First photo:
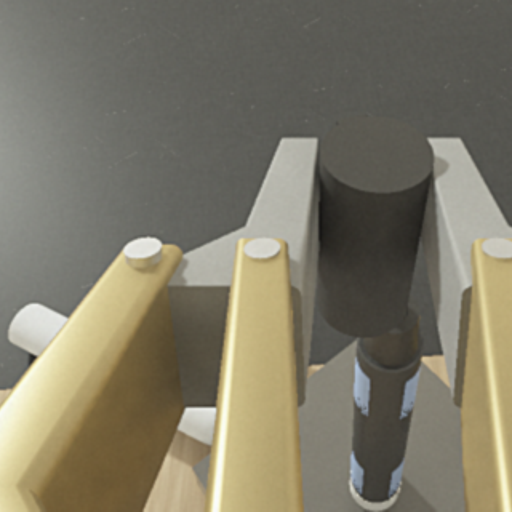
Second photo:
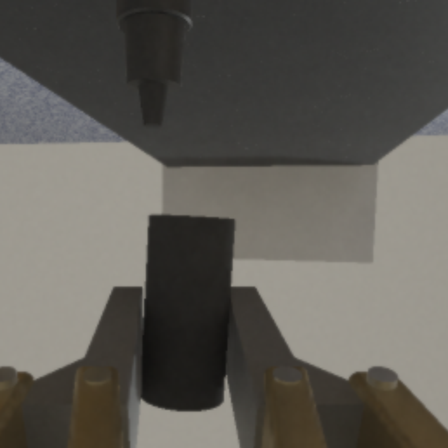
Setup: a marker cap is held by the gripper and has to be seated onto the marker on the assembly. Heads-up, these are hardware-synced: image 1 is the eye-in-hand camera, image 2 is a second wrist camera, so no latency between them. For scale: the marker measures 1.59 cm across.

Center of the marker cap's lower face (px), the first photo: (362, 297)
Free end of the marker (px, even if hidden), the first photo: (396, 288)
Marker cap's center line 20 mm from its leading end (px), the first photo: (368, 235)
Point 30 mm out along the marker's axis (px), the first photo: (404, 211)
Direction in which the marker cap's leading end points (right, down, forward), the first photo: [-0.05, 0.77, 0.63]
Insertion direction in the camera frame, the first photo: [-0.02, 0.76, 0.65]
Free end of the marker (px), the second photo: (152, 126)
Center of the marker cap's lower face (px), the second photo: (191, 216)
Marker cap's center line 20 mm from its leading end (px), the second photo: (187, 304)
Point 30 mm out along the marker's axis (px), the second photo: (150, 241)
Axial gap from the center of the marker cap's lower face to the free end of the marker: 24.1 mm
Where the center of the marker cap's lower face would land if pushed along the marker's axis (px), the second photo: (194, 107)
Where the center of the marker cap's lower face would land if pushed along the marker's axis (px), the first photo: (359, 357)
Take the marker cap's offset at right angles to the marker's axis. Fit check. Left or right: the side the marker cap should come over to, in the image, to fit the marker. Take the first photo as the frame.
Right
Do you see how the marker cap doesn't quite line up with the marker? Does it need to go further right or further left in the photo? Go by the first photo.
It needs to go further right.
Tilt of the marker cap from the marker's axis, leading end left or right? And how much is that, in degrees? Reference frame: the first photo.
2° left
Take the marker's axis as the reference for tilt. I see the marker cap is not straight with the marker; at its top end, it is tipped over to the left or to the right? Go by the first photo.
It is tipped to the right.
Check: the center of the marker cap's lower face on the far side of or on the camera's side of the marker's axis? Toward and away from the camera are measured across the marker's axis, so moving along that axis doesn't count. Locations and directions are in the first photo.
Camera's side
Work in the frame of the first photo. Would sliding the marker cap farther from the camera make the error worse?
No
